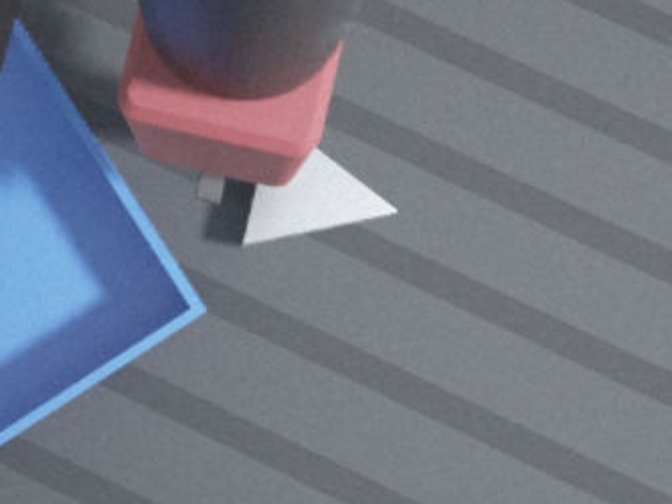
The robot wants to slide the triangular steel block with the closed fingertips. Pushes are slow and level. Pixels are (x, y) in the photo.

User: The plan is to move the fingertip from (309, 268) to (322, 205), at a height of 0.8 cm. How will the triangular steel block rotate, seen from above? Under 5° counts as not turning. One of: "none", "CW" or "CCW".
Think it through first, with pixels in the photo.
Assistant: In the photo, it goes mostly up.
The center of mass is at (301, 193).
The push's line passes right of the center of mass.
Pushing up, right of the center of mass, turns it counterclockwise.
Answer: CCW
